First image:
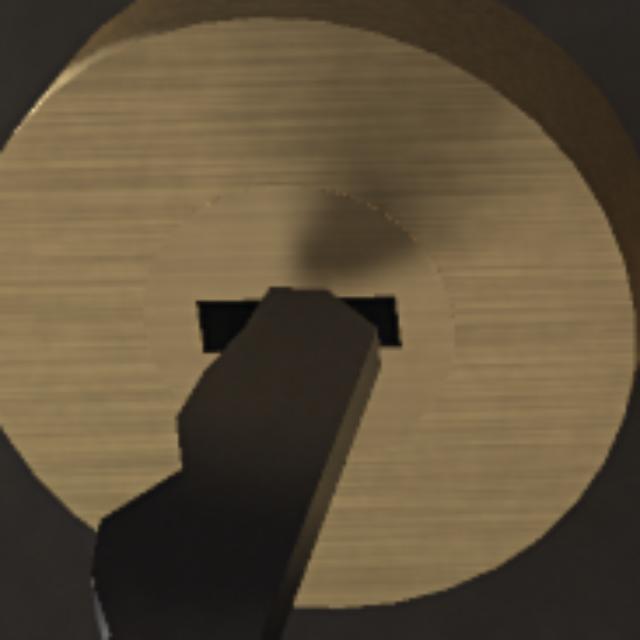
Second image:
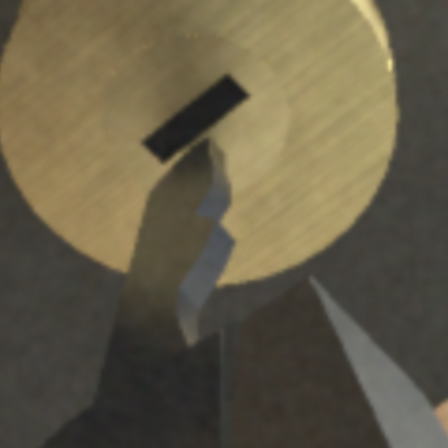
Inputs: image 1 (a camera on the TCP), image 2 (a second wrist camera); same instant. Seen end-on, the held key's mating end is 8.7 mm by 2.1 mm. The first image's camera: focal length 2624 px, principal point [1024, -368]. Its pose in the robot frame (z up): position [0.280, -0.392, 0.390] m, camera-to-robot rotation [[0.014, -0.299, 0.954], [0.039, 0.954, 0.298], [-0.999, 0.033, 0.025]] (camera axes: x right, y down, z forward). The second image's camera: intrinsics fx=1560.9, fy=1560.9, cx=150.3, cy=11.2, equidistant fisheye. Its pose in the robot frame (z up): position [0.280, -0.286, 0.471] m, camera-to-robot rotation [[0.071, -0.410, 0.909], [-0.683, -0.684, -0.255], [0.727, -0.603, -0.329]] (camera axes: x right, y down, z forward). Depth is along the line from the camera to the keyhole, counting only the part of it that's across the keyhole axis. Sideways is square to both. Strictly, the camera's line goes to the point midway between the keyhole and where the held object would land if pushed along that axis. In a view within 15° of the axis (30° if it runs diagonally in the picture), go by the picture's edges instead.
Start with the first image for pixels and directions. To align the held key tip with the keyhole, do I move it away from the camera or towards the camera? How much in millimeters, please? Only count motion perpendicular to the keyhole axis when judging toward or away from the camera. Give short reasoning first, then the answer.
The first image: tip at [299, 306], keyhole at [299, 324]
The second image: tip at [204, 154], keyhole at [195, 119]
Let g be the gap along the axis, d the offset away from the first image's camera, and s the offset to the right in the first image
s ≈ -0.4 mm
In the first image it looks -0.7 mm out along the axis: 0.58 g + 0.81 d = -0.7
In the second image it looks 2.6 mm out along the axis: 0.47 g - 0.84 d + 0.26 s = 2.6
Solving: g = 1.8 mm, d = -2.2 mm
Answer: 2.2 mm away
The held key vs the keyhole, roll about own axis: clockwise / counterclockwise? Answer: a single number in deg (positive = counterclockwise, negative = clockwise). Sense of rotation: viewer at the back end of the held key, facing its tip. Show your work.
Across its tip, its midline runs from [270, 306] to [327, 307]
Matched to the keyhole, that would run from [271, 307] to [327, 305]
So it's rolled about 3° clockwise
Answer: -3
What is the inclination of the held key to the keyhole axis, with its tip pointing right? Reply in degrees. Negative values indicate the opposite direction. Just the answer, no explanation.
-2
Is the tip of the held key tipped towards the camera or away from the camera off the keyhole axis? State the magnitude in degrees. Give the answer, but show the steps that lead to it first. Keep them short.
Tip at [299, 306]
20 mm back along its center line: [167, 613]
If it were straight, that would be at [156, 586]
The difference has a component of 20.9 px away from the camera
At about 21.37 px/mm, that's 20.9 / 21.37 = 1.0 mm
Its back end leans asin(1.0 / 20) = 3° that way, so its tip points towards the camera
Answer: 3° towards
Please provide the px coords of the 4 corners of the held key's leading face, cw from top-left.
[268, 287], [326, 288], [329, 326], [272, 325]
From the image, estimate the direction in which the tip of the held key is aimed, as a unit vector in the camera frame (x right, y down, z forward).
[0.00, -0.36, 0.93]
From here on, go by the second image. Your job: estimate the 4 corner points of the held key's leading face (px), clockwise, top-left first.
[183, 153], [209, 135], [226, 154], [200, 172]
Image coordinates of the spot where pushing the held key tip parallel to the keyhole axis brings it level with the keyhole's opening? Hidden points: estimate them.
[205, 142]
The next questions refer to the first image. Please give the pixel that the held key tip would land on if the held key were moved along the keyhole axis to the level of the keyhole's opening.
[310, 284]
